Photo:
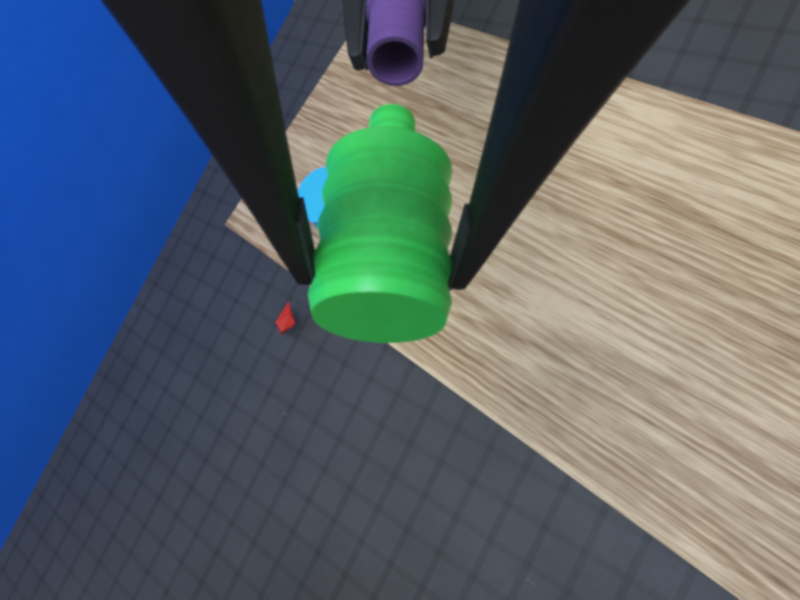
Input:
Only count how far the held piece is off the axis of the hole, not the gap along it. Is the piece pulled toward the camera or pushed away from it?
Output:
pushed

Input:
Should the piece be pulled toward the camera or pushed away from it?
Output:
pulled

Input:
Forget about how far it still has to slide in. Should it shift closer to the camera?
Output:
Yes
